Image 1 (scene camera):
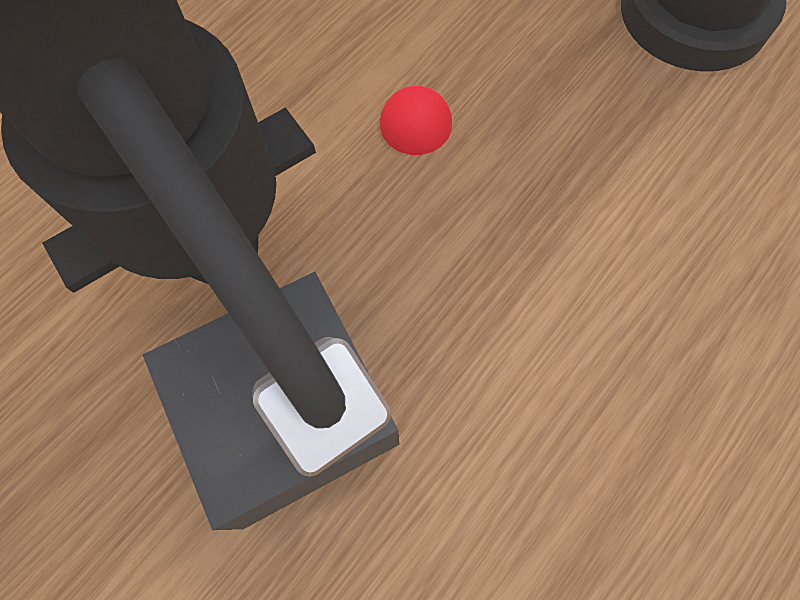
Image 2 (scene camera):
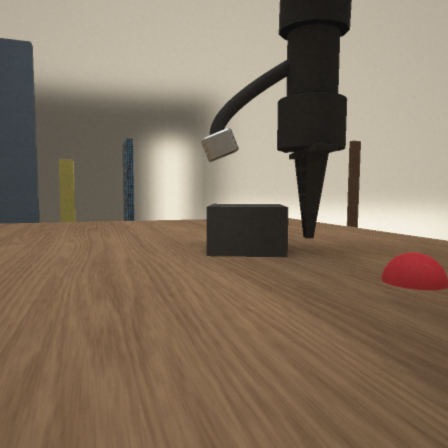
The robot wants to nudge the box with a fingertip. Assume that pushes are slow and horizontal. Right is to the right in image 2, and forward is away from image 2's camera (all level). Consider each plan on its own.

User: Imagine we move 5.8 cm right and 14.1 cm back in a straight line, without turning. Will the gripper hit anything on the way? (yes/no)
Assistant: yes

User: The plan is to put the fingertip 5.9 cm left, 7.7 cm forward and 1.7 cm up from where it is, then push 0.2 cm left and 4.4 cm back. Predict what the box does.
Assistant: It slides along with almost no turn.

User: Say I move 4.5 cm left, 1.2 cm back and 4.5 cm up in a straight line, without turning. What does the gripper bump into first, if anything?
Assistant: The box

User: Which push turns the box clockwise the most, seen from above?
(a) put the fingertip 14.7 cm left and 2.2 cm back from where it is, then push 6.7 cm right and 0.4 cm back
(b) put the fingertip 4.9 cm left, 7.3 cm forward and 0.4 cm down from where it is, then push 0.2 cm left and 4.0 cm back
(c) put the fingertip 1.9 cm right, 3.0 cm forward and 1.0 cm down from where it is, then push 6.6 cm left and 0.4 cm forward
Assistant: (b)

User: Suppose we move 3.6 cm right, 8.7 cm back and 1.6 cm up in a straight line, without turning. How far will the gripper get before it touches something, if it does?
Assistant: All the way

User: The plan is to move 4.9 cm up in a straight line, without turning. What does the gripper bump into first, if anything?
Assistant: Nothing
